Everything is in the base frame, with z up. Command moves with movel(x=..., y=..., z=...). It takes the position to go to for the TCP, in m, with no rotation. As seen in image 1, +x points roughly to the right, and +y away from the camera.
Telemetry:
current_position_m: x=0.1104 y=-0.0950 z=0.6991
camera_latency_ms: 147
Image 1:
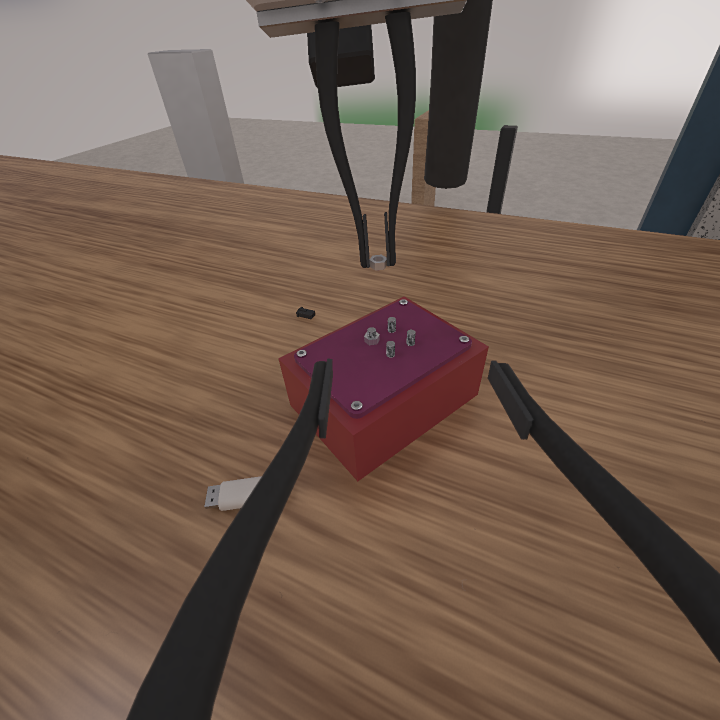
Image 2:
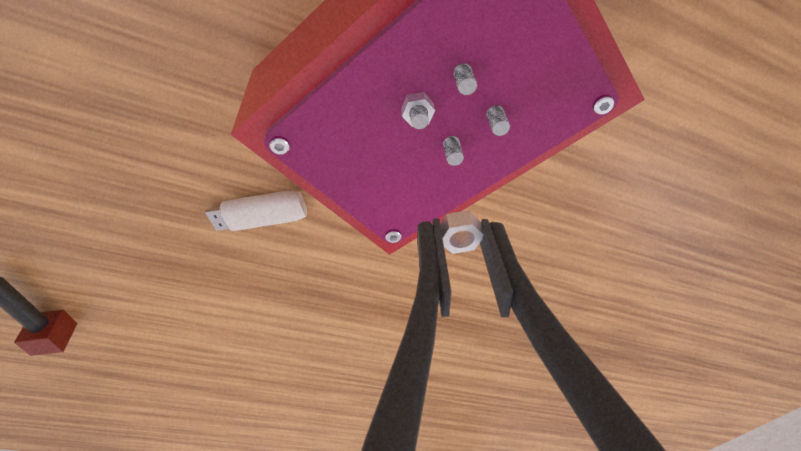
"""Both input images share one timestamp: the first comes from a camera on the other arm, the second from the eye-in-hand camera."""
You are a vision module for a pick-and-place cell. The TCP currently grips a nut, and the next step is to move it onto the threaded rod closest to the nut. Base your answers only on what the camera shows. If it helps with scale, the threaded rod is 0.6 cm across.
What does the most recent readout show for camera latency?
147 ms
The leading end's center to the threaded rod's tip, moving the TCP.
movel(x=0.1049, y=-0.0951, z=0.6510)
